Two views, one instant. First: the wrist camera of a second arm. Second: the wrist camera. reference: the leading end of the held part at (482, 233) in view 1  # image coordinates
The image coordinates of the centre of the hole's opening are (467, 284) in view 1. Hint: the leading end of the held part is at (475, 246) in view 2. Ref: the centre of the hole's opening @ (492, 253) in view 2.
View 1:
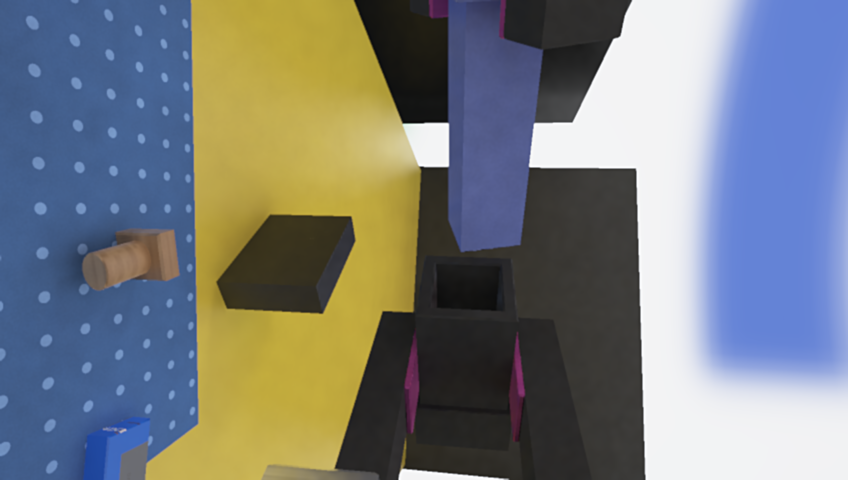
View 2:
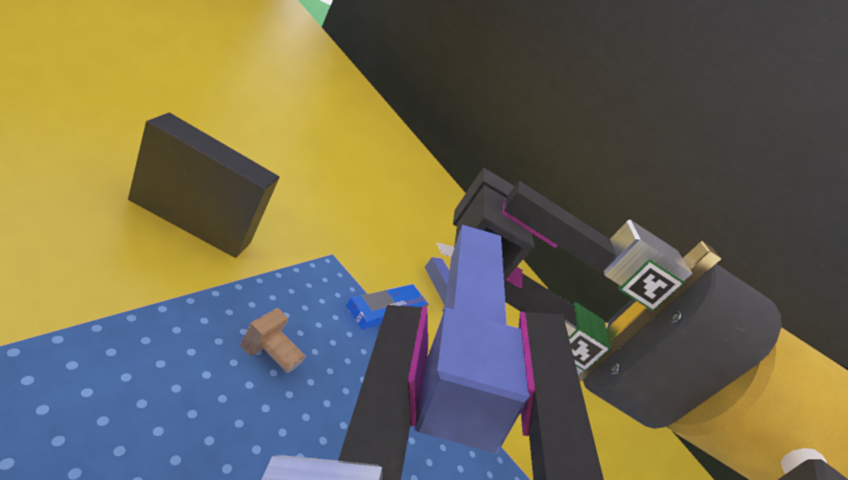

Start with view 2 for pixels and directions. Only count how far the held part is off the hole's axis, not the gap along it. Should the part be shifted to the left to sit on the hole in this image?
No
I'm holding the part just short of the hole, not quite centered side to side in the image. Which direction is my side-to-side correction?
Rightward.
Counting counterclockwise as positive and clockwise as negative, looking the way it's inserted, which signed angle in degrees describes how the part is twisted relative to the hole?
15°
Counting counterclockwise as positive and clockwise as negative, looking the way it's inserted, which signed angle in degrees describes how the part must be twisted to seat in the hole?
-15°
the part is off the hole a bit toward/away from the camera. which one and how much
toward, 8 mm
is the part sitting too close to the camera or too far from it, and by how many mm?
too close to the camera, 8 mm
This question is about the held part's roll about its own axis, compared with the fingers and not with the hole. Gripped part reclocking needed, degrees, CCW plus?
+16°
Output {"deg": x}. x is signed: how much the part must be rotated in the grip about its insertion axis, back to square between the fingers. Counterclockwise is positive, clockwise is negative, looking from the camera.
{"deg": 16}
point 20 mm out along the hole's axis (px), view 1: (469, 213)
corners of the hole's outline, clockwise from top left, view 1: (436, 262), (500, 264), (503, 309), (430, 306)
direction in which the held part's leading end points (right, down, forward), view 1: [0.03, 0.82, 0.57]
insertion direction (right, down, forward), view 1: [0.03, 0.82, 0.57]
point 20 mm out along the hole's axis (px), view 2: (493, 283)
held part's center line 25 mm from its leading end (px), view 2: (473, 285)
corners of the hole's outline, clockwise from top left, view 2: (486, 228), (522, 248), (498, 278), (463, 258)
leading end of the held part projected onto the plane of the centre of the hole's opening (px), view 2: (475, 235)
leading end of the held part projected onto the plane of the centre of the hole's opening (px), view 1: (481, 260)
